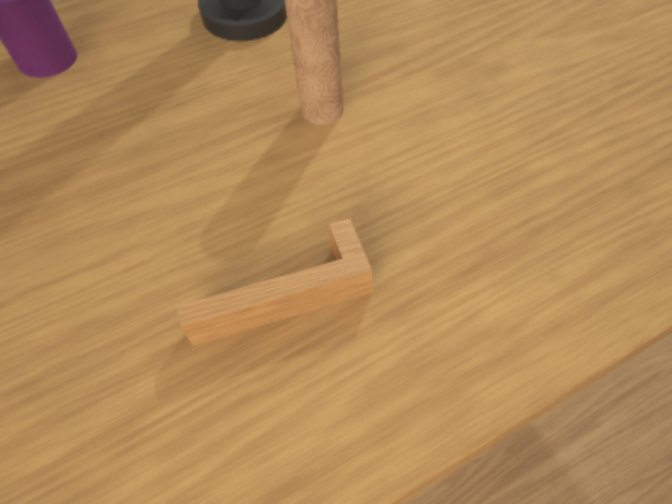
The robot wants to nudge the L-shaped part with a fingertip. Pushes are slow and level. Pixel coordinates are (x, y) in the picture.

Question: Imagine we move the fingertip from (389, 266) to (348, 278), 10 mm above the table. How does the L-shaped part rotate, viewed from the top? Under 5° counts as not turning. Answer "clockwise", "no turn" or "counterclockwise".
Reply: no turn
